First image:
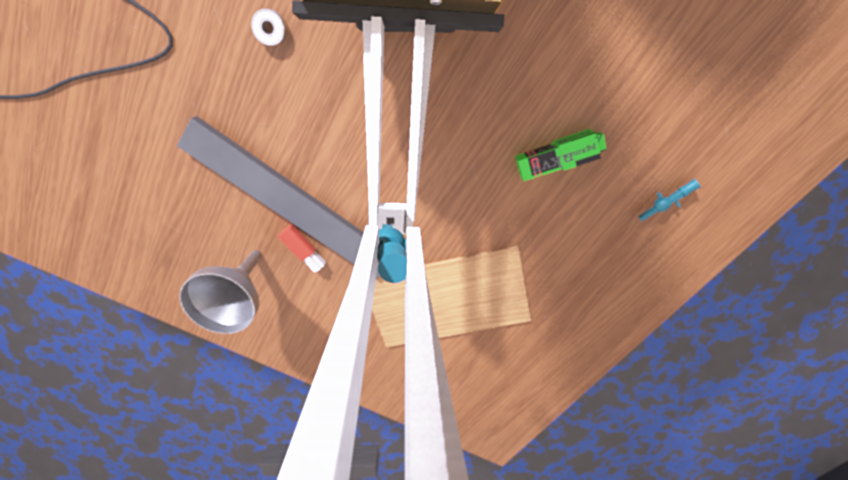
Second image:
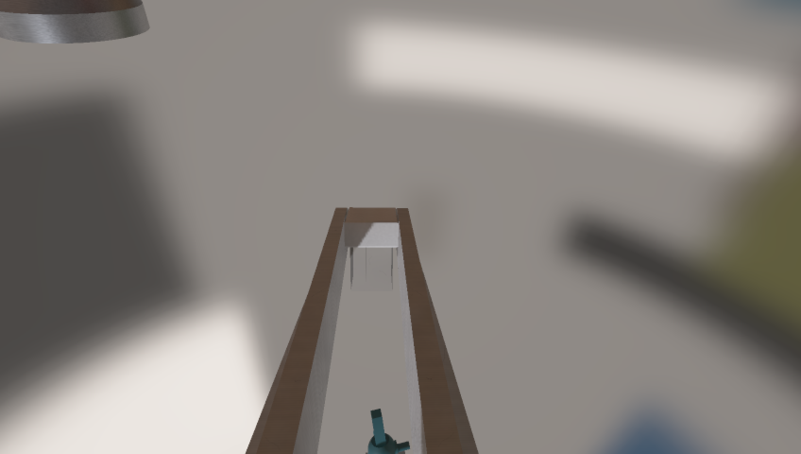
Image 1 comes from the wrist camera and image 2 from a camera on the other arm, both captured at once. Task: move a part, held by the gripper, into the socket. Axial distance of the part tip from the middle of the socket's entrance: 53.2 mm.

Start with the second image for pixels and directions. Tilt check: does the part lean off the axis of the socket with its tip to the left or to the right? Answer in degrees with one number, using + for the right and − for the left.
-7

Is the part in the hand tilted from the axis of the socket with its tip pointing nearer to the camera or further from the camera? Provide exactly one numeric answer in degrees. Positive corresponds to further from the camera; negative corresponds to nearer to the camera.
-6

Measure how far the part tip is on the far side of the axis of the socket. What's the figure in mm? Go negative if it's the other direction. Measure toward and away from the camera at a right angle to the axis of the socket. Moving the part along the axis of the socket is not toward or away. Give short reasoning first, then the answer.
Tip at [376, 413], socket at [372, 282]
Gap along the axis ≈ 53.2 mm
Pushed straight in, it lands at [376, 284]
Its miss has a component of 2.7 px nearer to the camera
Scale that way ≈ 1.33 px/mm
Offset = 2.7 / 1.33 = 2.0 mm
Final answer: -2.0
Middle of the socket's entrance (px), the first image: [390, 221]
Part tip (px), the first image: [386, 229]
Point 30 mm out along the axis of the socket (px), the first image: [386, 227]
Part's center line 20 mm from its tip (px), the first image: [389, 242]
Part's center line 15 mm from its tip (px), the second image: [380, 440]
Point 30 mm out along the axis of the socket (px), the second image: [372, 357]
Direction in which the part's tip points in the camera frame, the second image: [-0.09, -0.91, -0.41]
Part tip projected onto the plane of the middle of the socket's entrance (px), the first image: [393, 217]

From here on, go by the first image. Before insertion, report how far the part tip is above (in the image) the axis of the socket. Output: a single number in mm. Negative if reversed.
1.9

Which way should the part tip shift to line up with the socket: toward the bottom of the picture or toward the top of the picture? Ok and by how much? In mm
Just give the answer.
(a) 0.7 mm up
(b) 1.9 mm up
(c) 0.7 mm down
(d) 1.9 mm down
d

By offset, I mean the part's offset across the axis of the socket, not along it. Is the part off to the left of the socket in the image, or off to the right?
It's off to the right.

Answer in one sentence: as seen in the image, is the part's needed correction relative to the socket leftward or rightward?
Its needed correction is leftward.
